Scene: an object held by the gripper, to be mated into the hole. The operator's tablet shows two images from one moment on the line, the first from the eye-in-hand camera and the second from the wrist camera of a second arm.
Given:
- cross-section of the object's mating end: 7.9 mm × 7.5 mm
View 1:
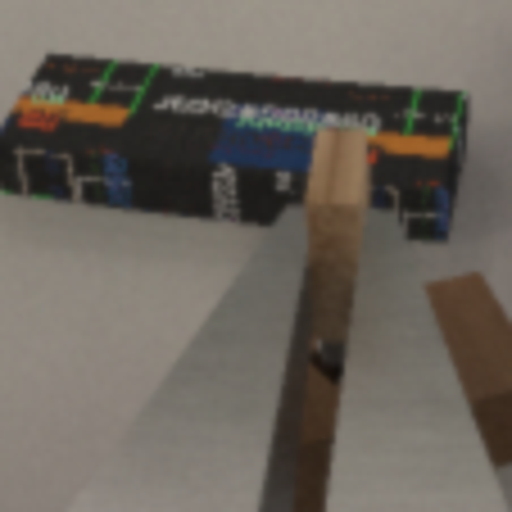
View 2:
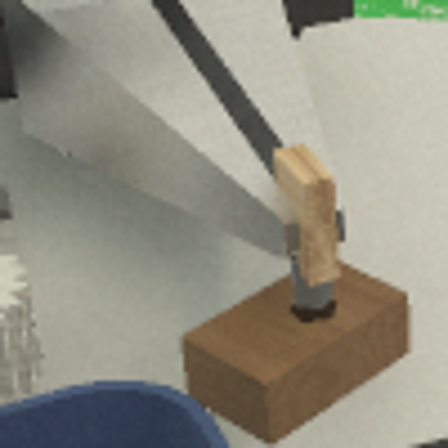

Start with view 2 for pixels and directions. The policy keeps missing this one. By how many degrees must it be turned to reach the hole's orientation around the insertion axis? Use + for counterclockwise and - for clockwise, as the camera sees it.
22°
